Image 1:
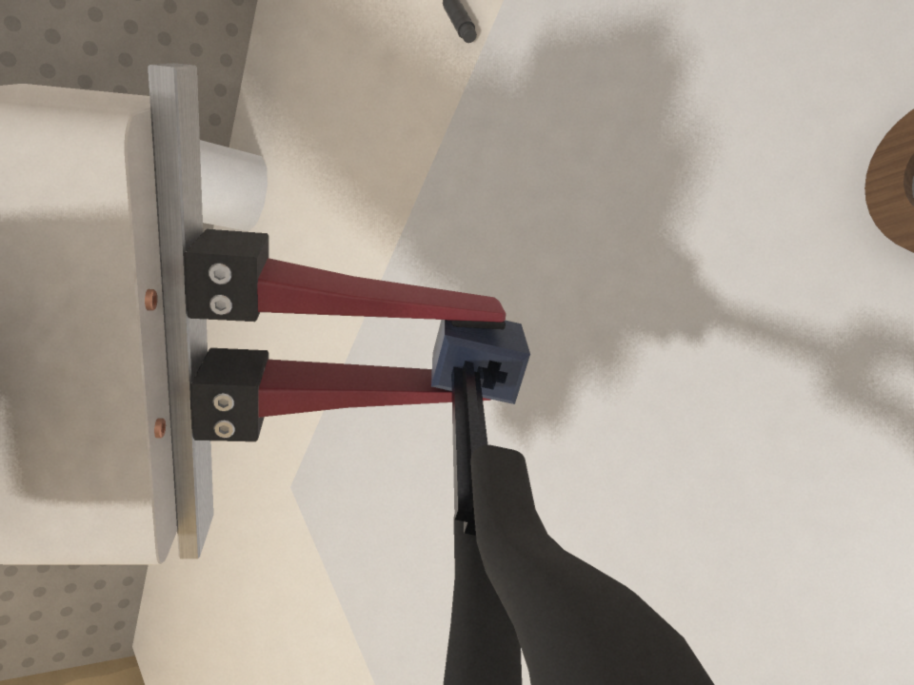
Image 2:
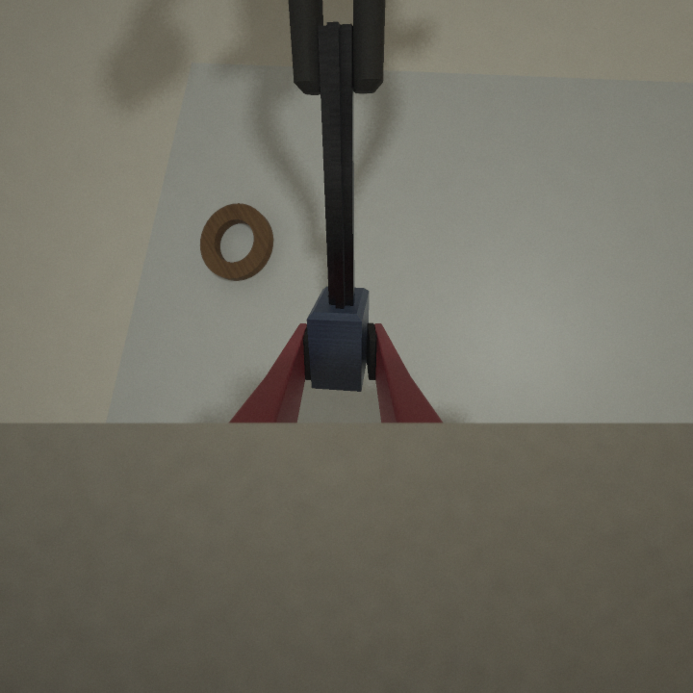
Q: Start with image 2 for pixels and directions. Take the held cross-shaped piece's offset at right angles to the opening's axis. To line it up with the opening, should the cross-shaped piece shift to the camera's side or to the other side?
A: the other side
